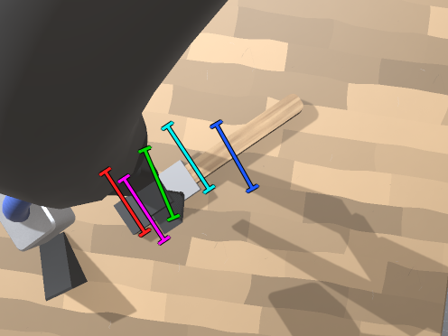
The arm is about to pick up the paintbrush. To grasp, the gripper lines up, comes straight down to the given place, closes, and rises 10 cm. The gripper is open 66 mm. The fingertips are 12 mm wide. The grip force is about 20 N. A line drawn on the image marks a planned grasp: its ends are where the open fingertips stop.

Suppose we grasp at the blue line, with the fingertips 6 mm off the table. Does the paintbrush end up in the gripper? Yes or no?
Yes
